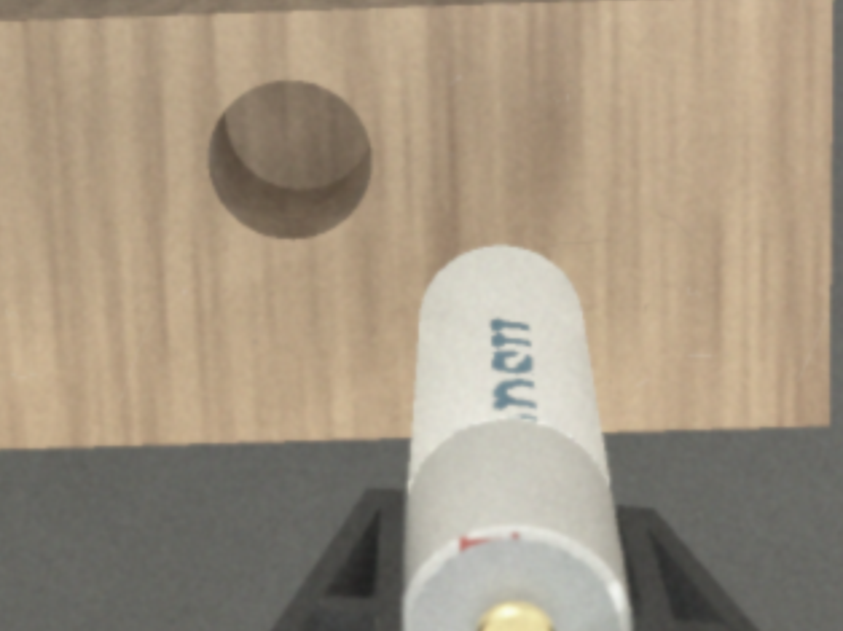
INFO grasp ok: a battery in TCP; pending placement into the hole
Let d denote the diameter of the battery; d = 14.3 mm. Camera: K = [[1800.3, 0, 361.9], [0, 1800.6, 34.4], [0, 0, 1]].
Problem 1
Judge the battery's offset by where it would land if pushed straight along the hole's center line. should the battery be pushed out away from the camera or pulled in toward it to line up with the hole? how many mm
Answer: pulled in toward the camera, 8 mm

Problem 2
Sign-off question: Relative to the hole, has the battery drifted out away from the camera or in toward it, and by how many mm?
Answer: Out away from the camera, 8 mm

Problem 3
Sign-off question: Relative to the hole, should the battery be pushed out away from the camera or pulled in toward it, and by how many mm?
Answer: In toward the camera, 8 mm

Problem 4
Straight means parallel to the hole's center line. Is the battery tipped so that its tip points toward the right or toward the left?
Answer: Its tip points toward the right.

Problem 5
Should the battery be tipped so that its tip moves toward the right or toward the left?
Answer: Its tip should move toward the left.

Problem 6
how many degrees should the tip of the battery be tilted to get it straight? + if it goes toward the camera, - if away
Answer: -2°

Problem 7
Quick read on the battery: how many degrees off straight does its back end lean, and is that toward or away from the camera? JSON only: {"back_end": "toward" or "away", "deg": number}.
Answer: {"back_end": "away", "deg": 2}

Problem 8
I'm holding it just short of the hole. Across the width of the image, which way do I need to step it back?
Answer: To the left.

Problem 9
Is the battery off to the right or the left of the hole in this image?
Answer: The right
